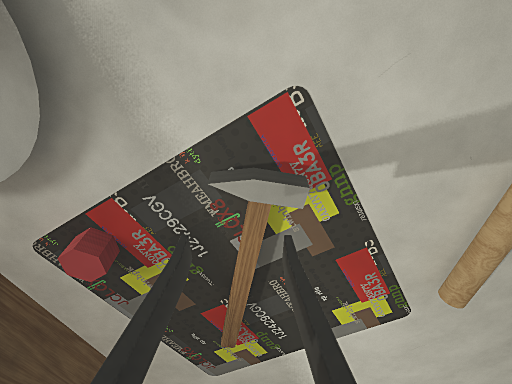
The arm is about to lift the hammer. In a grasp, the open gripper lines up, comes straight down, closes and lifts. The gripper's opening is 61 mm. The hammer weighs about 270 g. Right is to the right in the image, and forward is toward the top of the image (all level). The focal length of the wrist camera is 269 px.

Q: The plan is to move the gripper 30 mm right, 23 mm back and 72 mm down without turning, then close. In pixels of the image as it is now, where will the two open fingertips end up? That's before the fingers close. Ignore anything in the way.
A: (240, 211) and (306, 211)

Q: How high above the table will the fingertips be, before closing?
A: 5 mm

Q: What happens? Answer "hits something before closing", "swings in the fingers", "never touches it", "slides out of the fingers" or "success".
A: success

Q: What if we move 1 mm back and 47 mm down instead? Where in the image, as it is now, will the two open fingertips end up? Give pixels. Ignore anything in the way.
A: (202, 207) and (277, 208)

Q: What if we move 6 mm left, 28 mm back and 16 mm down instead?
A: (191, 259) and (271, 260)

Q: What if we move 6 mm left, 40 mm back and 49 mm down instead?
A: (200, 242) and (268, 242)

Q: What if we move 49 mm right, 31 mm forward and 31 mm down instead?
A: (263, 183) and (350, 183)
